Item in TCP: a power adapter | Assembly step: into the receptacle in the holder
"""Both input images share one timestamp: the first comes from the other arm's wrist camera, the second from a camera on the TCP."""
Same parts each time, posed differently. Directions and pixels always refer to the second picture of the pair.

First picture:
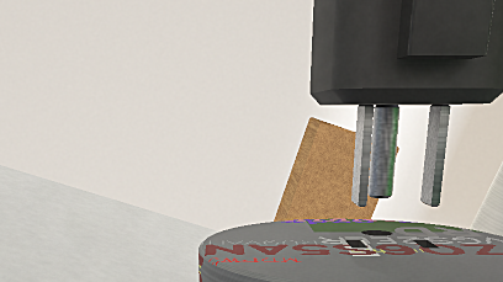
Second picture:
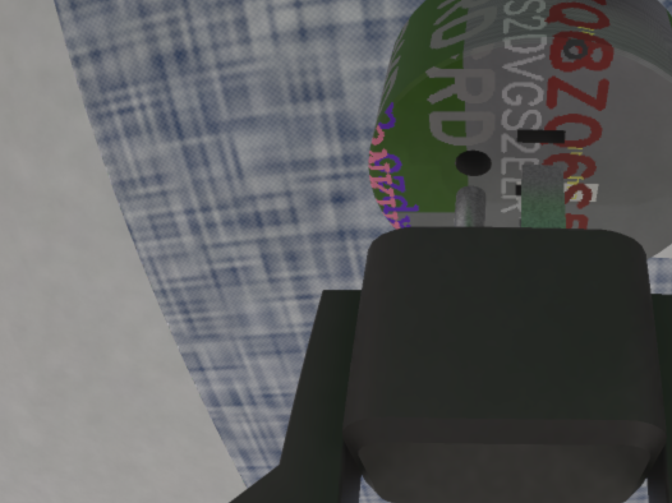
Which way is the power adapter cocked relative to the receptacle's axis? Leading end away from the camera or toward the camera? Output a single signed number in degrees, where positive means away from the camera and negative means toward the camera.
0.0
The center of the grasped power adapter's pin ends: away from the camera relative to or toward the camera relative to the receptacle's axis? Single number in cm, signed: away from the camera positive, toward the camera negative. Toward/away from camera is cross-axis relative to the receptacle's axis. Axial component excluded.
0.00
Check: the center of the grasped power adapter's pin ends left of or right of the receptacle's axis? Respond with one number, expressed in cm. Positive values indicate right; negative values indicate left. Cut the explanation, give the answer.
0.00
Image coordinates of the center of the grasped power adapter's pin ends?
(508, 194)
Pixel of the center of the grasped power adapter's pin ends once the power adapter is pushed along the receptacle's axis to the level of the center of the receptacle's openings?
(508, 163)
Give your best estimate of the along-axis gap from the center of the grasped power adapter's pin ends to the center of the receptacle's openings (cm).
0.71 cm

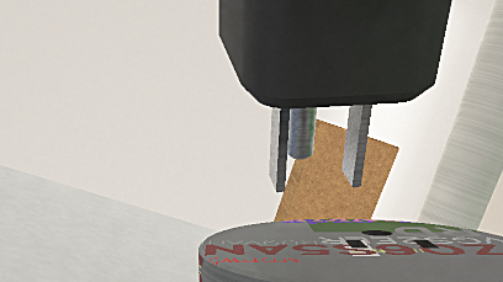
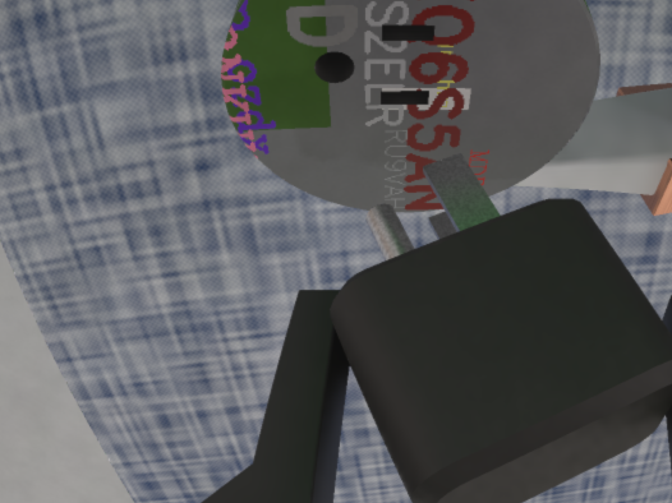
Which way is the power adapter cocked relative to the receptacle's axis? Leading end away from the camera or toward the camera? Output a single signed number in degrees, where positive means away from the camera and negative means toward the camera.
-0.8
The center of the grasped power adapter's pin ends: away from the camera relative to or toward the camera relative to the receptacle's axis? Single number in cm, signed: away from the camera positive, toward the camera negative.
1.62
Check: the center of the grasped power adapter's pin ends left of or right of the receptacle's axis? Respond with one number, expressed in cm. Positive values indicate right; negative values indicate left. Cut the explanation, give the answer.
0.61
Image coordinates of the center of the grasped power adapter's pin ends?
(413, 199)
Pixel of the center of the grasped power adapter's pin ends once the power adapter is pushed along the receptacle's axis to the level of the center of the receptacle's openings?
(411, 141)
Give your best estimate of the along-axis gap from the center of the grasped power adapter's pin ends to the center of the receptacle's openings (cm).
1.34 cm

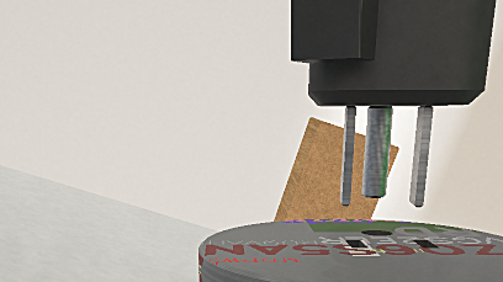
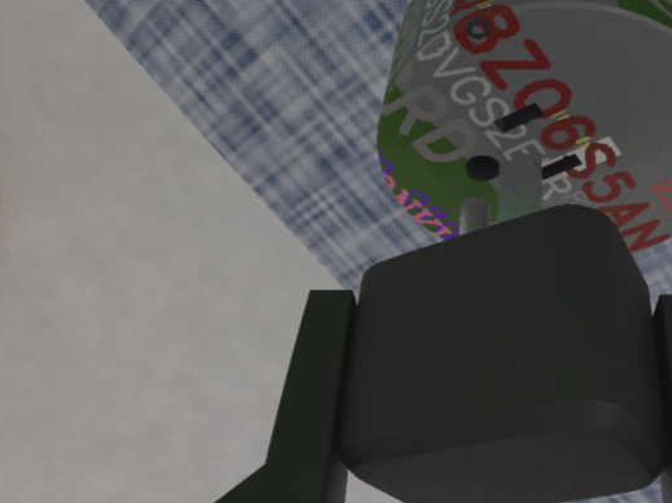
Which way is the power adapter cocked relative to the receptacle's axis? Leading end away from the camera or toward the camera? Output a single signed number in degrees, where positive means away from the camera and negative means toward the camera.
0.0
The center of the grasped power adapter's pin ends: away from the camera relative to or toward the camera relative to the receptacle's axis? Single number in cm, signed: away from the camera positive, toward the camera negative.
0.22
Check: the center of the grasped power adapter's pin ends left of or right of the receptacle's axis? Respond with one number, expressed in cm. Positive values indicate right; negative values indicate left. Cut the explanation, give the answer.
-0.06
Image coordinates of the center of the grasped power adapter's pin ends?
(508, 194)
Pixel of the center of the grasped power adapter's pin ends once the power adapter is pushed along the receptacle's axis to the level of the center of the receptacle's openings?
(508, 164)
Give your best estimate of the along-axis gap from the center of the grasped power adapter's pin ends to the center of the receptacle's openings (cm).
0.69 cm

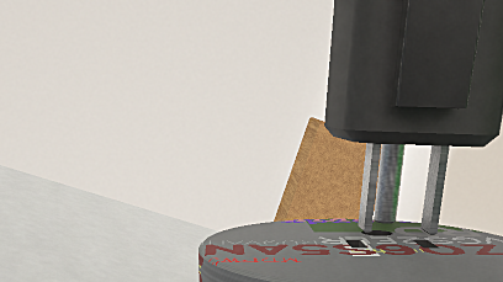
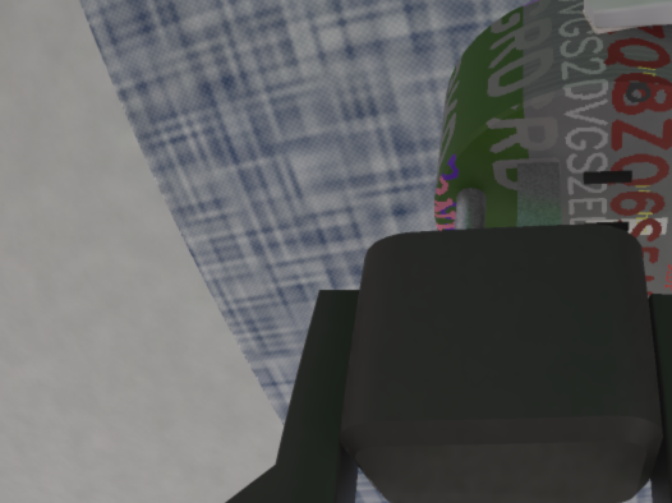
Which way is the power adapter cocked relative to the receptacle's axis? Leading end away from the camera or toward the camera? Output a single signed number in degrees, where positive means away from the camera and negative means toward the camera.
1.8
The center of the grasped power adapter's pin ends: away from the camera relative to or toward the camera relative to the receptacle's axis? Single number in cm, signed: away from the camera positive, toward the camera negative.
-0.34
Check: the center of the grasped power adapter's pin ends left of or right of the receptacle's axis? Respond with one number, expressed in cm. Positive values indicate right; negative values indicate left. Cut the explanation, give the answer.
-1.10
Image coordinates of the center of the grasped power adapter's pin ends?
(508, 194)
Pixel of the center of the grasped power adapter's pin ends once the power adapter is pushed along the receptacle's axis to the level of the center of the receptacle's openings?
(508, 192)
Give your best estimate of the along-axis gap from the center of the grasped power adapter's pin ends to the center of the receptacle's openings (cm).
0.04 cm

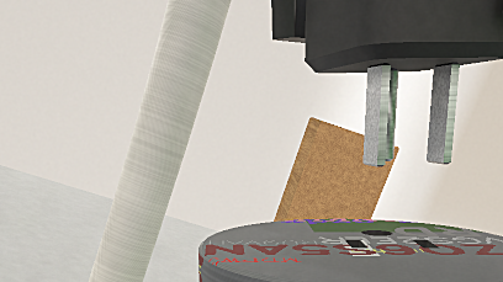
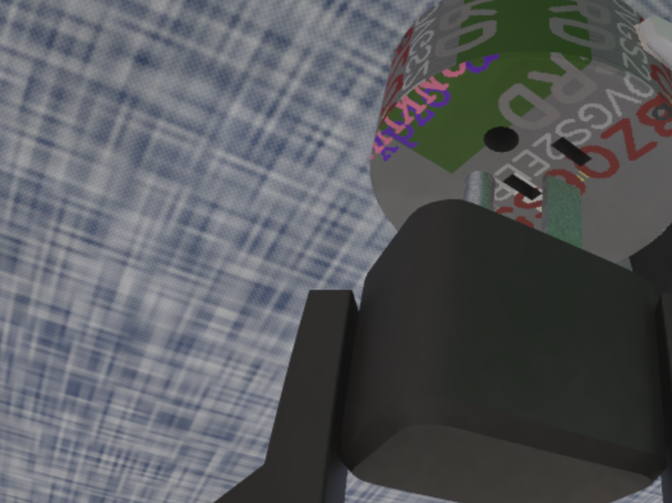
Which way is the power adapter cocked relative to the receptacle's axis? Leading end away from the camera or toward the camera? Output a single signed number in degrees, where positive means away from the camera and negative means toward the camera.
-0.7
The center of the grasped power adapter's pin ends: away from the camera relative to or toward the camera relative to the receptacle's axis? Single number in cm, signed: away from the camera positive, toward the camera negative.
-0.47
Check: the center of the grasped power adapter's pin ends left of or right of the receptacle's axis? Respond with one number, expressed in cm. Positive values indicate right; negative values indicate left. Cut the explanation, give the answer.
-0.22
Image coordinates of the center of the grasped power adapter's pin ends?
(512, 193)
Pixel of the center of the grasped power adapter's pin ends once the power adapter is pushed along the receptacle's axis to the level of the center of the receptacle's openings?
(513, 136)
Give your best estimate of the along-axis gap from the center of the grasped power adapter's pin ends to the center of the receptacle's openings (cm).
1.36 cm
